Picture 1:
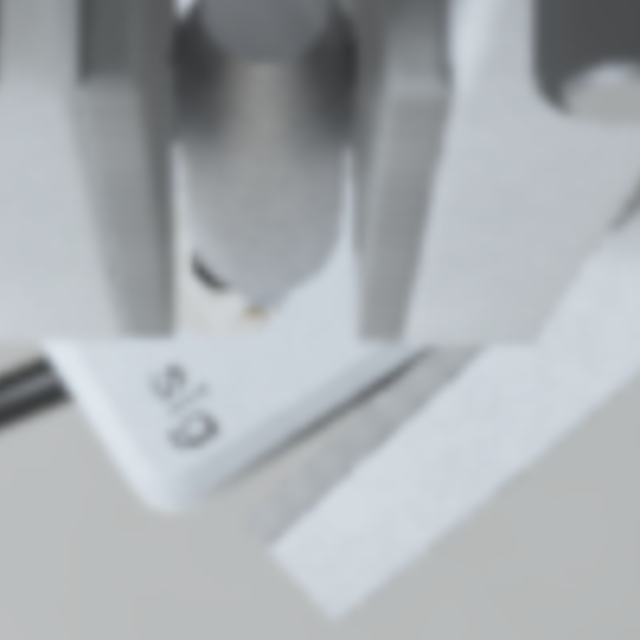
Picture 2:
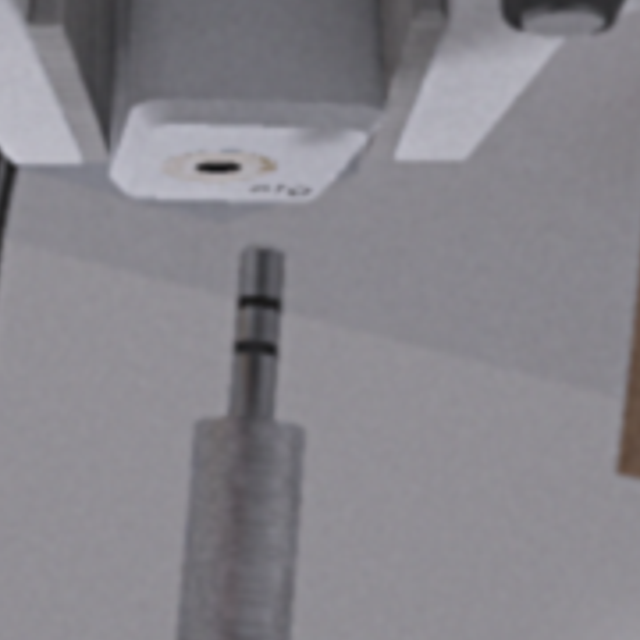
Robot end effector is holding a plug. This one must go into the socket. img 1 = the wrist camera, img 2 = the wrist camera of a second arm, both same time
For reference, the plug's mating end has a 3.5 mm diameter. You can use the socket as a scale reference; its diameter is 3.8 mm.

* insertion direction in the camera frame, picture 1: [0.09, 0.06, 0.99]
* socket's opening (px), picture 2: (218, 166)
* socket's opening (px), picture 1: (221, 261)
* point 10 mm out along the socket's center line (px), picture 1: (219, 236)
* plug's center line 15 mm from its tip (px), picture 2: (249, 440)
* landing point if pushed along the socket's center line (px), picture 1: (264, 296)
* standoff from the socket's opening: 6.6 mm
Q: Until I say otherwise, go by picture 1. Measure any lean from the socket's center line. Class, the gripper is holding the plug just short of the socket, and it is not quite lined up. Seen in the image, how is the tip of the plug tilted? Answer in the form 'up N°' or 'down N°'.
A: down 7°
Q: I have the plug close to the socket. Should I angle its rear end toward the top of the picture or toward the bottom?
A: Bottom
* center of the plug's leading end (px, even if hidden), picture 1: (264, 282)
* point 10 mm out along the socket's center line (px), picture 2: (220, 293)
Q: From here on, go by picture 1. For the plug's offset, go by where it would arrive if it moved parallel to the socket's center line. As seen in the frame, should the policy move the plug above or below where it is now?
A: Above
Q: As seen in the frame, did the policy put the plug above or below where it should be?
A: Below
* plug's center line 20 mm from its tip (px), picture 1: (264, 187)
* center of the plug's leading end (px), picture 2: (263, 248)
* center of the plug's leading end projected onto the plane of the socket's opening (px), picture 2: (261, 164)
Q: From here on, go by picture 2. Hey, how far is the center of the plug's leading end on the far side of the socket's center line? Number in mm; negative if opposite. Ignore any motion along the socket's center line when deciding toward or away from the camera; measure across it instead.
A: -0.4
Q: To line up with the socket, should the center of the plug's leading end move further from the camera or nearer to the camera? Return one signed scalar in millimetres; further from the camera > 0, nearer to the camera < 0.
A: 0.4
